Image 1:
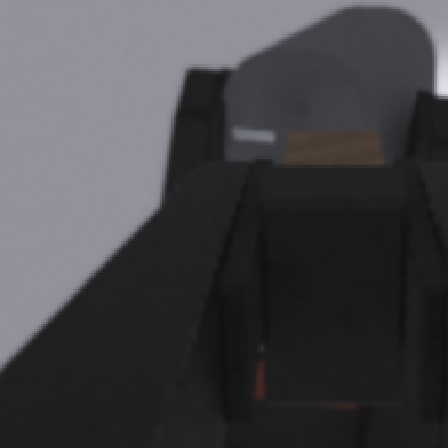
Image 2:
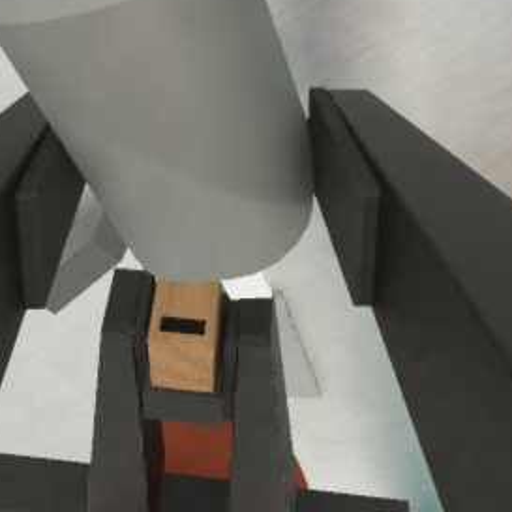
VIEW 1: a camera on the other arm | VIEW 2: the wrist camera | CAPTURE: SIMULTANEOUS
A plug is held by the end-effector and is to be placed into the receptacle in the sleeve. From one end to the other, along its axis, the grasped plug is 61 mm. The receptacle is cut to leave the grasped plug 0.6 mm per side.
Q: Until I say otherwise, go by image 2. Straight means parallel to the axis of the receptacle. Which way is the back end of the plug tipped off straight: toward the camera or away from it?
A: The back end is tipped away from the camera.

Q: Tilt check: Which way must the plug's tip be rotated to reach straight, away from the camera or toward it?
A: The tip must be rotated 2° away from the camera.

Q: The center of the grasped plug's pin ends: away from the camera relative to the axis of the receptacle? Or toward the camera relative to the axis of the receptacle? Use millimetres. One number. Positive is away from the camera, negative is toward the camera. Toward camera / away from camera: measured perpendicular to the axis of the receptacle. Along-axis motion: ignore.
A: -3.2

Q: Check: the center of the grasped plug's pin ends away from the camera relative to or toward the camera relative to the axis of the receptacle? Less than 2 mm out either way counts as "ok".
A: toward

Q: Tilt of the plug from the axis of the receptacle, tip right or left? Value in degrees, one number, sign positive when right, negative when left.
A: 19

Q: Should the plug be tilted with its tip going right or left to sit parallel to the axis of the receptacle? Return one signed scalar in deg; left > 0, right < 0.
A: 19

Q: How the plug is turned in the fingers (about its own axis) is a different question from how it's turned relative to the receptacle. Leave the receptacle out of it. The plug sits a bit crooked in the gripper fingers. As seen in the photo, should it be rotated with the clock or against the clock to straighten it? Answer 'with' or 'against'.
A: against

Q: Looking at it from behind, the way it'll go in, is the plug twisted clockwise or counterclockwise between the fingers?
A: clockwise
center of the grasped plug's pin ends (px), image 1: x=254, y=179
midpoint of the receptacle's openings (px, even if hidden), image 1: x=333, y=203
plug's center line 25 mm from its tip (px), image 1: x=314, y=129
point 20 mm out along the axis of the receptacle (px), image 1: x=333, y=153
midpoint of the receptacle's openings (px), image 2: x=187, y=291
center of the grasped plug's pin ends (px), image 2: x=256, y=257
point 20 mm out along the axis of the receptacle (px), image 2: x=185, y=220
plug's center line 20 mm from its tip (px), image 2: x=216, y=173
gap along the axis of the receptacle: 15.6 mm
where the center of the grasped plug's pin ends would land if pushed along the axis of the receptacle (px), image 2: x=251, y=310
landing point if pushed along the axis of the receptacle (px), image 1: x=244, y=221

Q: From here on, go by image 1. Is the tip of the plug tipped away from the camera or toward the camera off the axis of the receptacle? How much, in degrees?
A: away, 3°
